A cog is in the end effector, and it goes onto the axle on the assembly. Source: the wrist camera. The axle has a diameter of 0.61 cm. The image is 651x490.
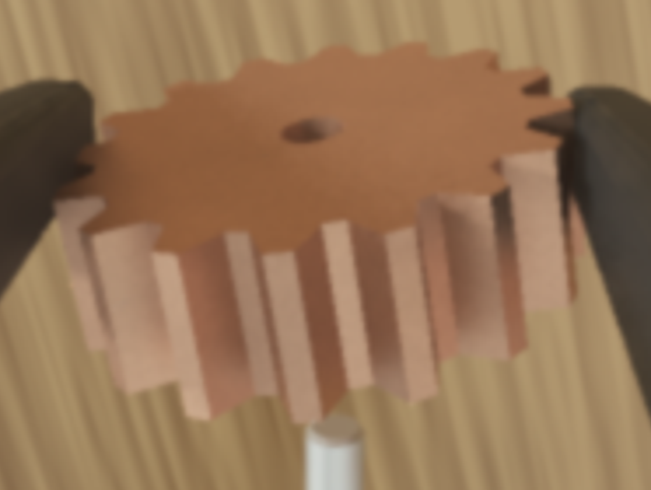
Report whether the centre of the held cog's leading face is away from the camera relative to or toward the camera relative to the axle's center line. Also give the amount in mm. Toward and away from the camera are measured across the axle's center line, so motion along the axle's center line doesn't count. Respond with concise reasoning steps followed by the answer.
Leading end at [335, 272], axle at [335, 426]
Gap along the axis ≈ 16.0 mm
Pushed straight on, it lands at [335, 417]
Its miss has a component of 9.1 px away from the camera
Scale that way ≈ 4.96 px/mm
Offset = 9.1 / 4.96 = 1.8 mm
Final answer: Away, 1.8 mm
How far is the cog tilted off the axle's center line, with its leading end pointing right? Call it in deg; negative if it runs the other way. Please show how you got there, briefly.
Leading end at [335, 272]
10 mm back along its center line: [320, 182]
If it were straight, that would be at [336, 177]
The difference has a component of 15.0 px left
At about 10.17 px/mm, that's 15.0 / 10.17 = 1.5 mm
Its tail end leans asin(1.5 / 10) = 9° that way, so its leading end points right
Final answer: 9
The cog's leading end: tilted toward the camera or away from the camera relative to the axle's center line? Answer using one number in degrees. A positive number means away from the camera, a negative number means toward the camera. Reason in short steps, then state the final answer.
If it were straight, the cog would be seen about 67° from end-on
It's seen about 62° from end-on
Its tail end leans 67 - 62 = 5° toward the camera, so its leading end points away from the camera
Final answer: 5
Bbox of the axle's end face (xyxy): [311, 414, 359, 439]
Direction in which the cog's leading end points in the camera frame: [0.13, 0.94, 0.32]
